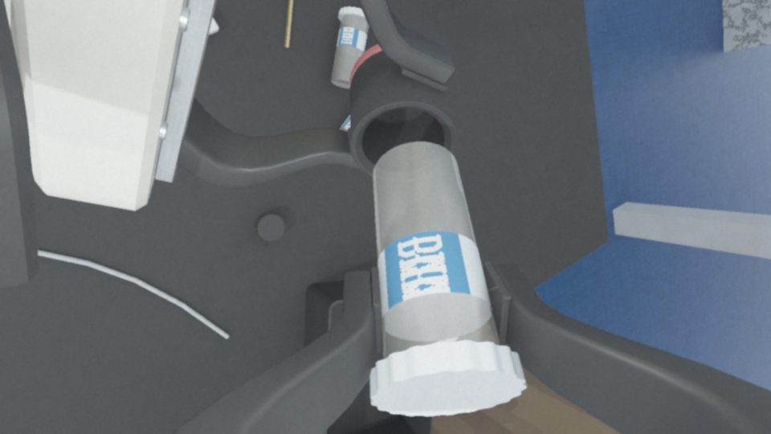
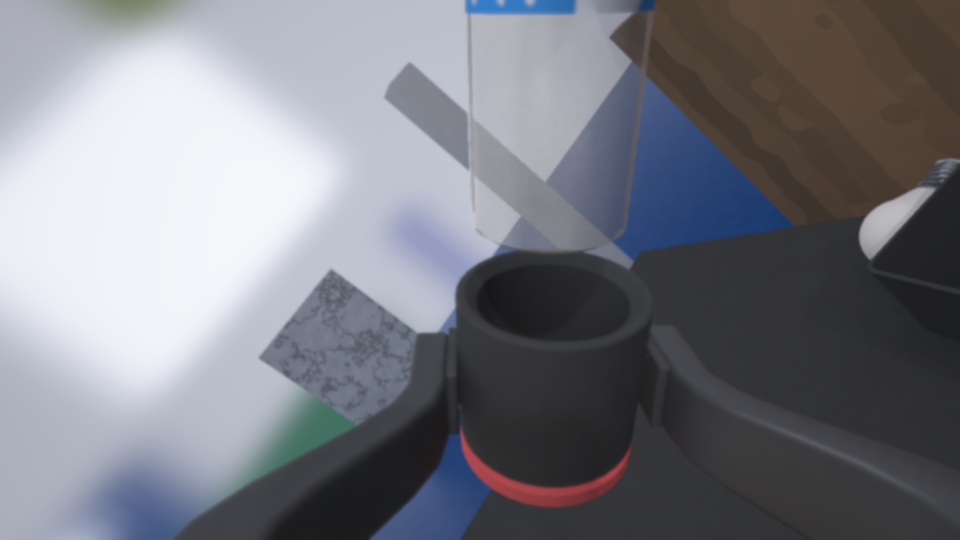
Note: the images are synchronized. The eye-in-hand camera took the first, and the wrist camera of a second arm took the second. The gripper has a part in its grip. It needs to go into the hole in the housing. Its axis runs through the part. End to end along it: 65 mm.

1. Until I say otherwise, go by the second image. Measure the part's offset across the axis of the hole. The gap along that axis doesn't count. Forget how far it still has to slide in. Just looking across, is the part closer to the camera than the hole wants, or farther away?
farther away
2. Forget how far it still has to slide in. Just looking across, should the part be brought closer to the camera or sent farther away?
closer
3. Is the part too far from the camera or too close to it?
Too far from the camera, by 1.9 mm.
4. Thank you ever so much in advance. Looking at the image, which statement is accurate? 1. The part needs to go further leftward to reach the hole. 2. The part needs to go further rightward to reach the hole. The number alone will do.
2
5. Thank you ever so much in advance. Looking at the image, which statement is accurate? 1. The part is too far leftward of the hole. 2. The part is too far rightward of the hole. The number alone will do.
1
